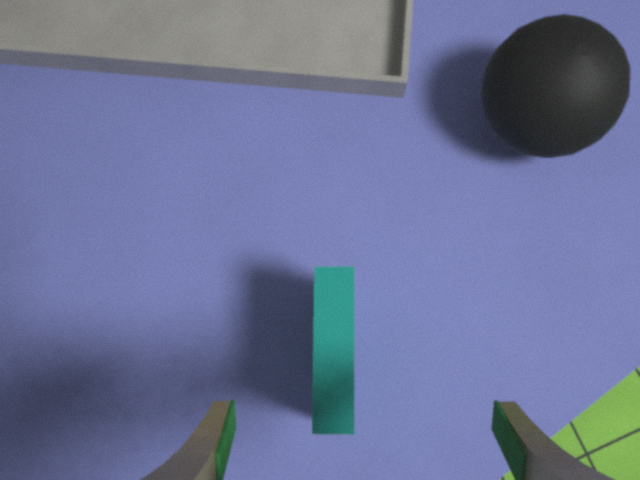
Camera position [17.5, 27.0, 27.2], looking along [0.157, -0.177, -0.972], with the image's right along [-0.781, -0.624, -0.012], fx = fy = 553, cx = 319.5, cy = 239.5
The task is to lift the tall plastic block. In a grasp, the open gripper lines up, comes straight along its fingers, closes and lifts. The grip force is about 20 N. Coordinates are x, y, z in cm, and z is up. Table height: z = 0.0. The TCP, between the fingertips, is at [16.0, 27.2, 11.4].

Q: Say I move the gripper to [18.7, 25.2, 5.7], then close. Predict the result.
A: It's held firmly, and lifts cleanly.
